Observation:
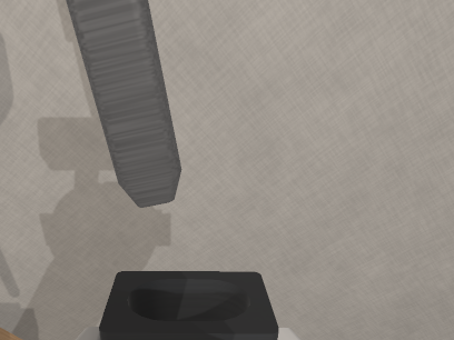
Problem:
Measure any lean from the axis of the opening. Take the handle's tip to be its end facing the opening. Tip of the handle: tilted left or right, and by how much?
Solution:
Right by 11°
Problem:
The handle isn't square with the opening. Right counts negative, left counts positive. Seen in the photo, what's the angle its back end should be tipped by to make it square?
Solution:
-11°
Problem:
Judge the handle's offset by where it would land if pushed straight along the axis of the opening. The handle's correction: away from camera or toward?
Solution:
Toward the camera.
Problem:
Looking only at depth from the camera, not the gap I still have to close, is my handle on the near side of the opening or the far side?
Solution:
It's on the far side.
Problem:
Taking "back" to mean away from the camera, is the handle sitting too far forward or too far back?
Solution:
too far back
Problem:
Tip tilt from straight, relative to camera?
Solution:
3° away from the camera.
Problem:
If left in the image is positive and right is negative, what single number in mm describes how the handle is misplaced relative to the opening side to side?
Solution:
+4.4 mm
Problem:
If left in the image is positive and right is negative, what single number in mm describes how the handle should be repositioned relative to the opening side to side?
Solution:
-4.4 mm
